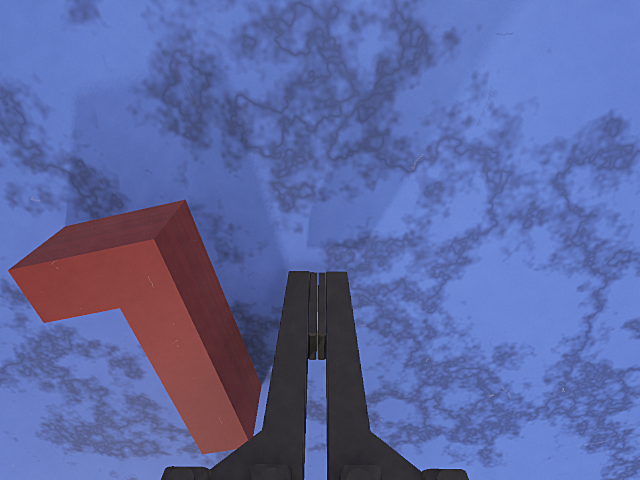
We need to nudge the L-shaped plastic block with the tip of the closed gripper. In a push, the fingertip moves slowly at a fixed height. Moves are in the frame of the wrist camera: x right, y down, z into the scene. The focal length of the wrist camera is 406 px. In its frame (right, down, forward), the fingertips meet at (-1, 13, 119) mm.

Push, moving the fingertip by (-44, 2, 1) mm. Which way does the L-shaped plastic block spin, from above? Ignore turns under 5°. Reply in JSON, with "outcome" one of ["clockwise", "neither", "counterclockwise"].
{"outcome": "counterclockwise"}
